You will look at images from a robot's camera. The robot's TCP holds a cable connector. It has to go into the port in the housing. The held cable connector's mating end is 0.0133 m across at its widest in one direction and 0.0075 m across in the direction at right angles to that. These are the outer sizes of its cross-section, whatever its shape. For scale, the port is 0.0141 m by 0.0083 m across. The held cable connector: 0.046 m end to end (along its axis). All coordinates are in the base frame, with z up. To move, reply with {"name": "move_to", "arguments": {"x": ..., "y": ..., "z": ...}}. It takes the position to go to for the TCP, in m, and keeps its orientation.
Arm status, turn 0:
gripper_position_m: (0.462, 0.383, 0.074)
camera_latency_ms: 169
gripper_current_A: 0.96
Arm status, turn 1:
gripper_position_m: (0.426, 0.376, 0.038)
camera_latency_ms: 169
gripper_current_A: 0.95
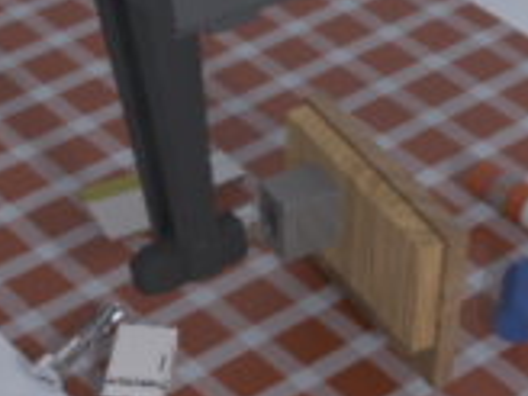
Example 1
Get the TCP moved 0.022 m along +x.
{"name": "move_to", "arguments": {"x": 0.448, "y": 0.376, "z": 0.038}}
